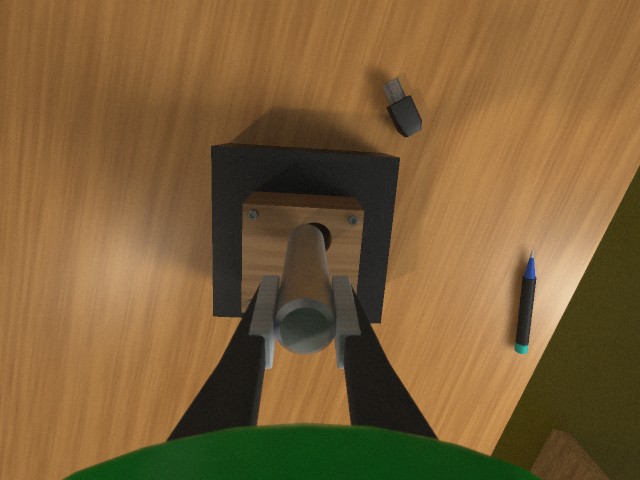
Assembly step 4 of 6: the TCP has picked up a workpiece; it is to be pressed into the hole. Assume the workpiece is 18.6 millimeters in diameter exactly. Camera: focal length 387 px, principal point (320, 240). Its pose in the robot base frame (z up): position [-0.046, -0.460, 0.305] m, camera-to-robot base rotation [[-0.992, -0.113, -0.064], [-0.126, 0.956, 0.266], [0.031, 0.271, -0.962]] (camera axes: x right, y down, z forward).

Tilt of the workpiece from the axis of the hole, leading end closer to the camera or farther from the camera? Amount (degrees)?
0 degrees

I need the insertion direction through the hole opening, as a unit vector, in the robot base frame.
[0.00, 0.00, -1.00]

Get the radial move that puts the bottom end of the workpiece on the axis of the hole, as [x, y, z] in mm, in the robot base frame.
[-4.5, 0.9, 0.0]

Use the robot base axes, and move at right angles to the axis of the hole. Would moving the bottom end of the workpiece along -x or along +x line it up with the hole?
-x

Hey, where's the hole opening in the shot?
(314, 239)

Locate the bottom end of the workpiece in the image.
(306, 240)

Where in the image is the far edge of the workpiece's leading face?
(306, 253)

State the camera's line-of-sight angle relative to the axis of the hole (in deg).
16 degrees

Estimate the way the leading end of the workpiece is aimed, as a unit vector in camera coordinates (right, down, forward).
[-0.03, -0.27, 0.96]

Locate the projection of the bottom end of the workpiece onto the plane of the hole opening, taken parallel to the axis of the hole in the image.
(306, 237)

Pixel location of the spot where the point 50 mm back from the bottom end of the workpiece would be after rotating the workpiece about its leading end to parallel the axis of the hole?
(305, 274)
